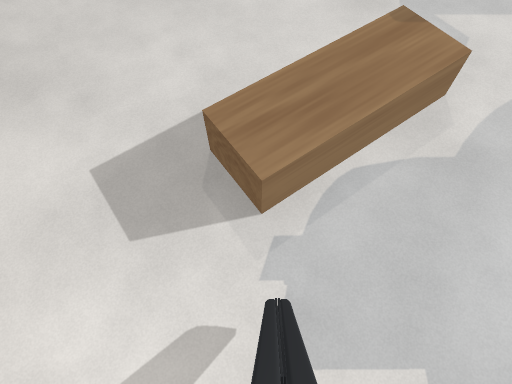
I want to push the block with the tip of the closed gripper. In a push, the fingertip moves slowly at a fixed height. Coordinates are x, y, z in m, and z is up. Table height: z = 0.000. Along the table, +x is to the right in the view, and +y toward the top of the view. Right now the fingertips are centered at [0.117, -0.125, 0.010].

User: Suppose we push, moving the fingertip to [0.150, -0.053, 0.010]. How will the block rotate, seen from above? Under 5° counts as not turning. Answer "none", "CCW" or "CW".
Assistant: none
